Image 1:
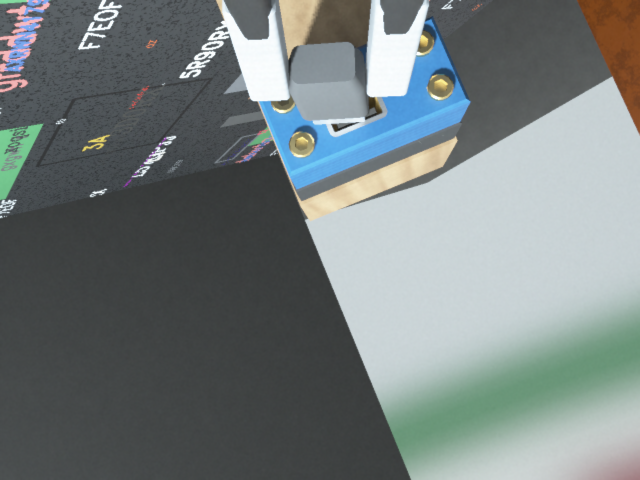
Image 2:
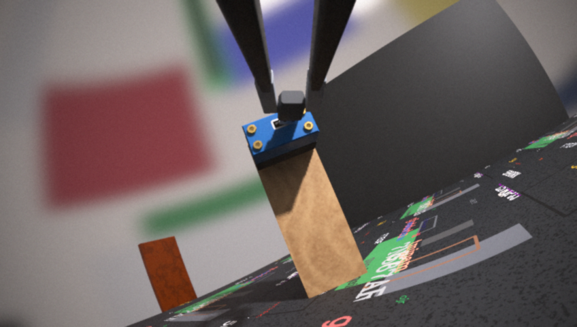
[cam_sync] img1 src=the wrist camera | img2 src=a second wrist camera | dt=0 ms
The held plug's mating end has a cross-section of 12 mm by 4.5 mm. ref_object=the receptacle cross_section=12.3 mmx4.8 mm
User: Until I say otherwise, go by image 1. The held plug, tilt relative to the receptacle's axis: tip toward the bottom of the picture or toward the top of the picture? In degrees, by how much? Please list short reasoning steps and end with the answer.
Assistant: Tip at (339, 114)
30 mm back along its center line: (325, 72)
If it were straight, that would be at (334, 75)
The difference has a component of 3.1 px toward the top of the picture
At about 5.03 px/mm, that's 3.1 / 5.03 = 0.6 mm
Its rear end leans asin(0.6 / 30) = 1° that way, so its tip points toward the bottom of the picture
=> down, 1°
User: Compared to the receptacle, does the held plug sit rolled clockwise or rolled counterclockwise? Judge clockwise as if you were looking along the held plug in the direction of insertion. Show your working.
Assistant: Across its tip, its midline runs from (313, 115) to (364, 112)
Matched to the receptacle, that would run from (315, 124) to (362, 103)
So it's rolled about 20° clockwise
=> clockwise
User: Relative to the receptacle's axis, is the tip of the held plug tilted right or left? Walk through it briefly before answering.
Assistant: Tip at (339, 114)
30 mm back along its center line: (325, 72)
If it were straight, that would be at (334, 75)
The difference has a component of 8.4 px left
At about 5.15 px/mm, that's 8.4 / 5.15 = 1.6 mm
Its rear end leans asin(1.6 / 30) = 3° that way, so its tip points right
=> right
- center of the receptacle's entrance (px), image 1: (355, 113)
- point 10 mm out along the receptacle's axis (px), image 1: (354, 102)
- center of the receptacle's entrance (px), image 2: (282, 121)
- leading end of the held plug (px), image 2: (288, 121)
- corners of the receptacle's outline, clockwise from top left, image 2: (272, 121), (290, 115), (292, 121), (275, 128)
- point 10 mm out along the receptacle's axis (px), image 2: (282, 115)
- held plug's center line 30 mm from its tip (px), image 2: (291, 101)
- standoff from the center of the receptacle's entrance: 0.5 mm
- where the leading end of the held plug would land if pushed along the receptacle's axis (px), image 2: (288, 121)
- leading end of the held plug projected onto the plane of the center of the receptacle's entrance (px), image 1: (339, 114)
